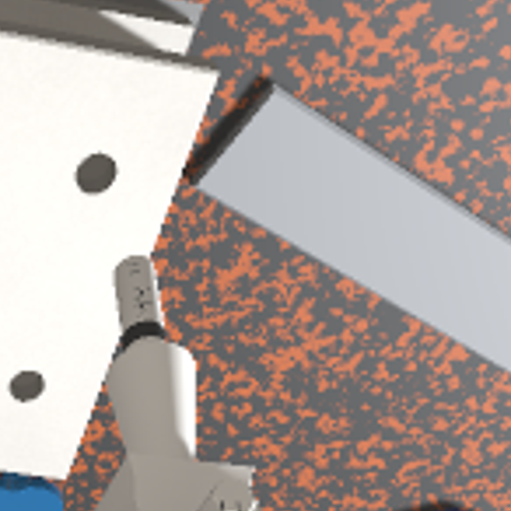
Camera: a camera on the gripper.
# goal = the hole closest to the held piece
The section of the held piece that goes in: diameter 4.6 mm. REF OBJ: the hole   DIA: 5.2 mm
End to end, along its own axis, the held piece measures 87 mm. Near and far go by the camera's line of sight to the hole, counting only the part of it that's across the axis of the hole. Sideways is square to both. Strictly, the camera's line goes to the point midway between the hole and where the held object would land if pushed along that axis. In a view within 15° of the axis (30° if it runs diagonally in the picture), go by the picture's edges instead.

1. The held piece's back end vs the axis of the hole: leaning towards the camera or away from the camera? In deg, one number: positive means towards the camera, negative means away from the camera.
-14
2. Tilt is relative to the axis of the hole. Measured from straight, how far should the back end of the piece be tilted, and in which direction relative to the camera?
14°, toward the camera
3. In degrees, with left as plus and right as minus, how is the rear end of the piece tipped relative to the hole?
+8°
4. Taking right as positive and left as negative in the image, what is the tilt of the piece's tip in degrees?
8°
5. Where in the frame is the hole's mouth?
(96, 173)
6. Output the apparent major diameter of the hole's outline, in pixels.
45 px
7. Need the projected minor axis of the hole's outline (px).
37 px
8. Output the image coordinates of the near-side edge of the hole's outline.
(89, 155)
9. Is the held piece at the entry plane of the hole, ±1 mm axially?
No
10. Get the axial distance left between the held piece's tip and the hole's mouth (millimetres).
26 mm
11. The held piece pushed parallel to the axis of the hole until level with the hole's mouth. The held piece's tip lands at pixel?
(97, 170)
